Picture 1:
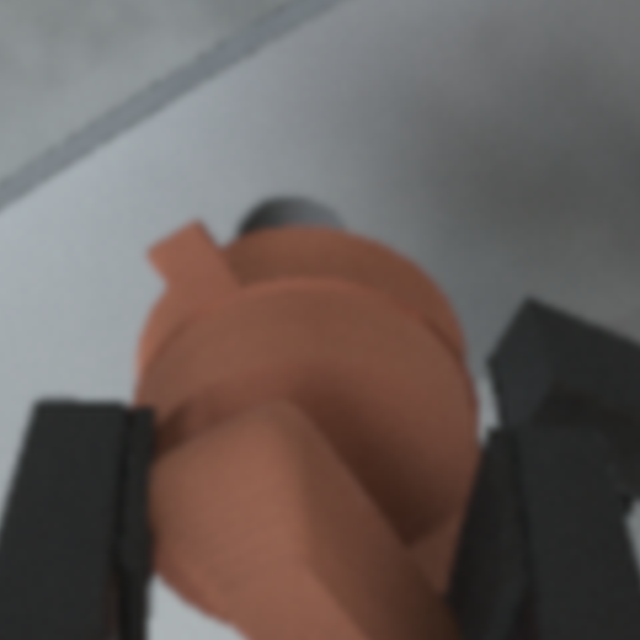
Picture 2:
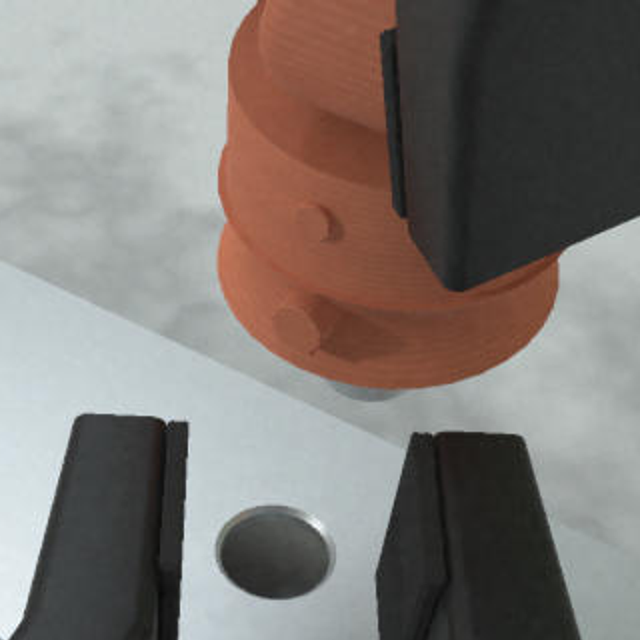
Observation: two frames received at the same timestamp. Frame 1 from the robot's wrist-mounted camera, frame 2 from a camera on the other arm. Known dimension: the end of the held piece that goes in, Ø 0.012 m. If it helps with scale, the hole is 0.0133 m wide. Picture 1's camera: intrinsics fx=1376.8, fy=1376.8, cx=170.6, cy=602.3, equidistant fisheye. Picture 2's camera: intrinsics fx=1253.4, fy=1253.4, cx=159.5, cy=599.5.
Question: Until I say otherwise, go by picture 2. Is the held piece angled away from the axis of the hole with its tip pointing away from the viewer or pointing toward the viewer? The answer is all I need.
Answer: away
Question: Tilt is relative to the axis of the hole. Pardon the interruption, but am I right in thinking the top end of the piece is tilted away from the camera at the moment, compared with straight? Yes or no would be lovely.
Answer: No
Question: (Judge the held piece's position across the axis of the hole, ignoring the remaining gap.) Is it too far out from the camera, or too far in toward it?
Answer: Too far out from the camera, 3 mm.
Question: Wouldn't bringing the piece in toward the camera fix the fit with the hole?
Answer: Yes
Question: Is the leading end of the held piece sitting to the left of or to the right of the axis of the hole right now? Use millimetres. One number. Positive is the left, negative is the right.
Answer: -7
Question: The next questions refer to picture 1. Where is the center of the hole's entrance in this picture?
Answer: (291, 247)
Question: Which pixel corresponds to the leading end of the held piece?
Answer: (297, 300)
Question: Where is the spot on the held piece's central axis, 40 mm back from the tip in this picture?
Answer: (311, 553)
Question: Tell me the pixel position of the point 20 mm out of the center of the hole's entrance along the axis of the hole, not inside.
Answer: (284, 322)
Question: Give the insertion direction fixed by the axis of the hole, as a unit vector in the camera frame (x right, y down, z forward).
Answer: [0.11, -0.63, 0.77]
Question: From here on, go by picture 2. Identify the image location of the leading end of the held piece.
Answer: (369, 362)
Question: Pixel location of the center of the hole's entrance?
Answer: (275, 551)
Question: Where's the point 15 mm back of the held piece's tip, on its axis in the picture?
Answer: (387, 251)
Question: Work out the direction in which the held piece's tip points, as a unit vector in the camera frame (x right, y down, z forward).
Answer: [0.03, 0.52, 0.85]
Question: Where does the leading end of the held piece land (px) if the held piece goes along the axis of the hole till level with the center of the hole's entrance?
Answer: (337, 542)
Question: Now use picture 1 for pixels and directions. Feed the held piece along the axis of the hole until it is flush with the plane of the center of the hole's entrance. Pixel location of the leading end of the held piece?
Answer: (305, 192)
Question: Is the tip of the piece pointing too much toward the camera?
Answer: Yes
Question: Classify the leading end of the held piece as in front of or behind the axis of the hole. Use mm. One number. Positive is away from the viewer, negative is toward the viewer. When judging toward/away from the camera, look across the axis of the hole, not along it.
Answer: -8
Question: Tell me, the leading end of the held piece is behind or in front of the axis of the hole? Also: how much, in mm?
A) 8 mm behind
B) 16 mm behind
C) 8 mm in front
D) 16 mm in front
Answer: C
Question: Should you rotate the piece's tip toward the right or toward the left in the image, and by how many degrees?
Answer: Toward the right, 4°
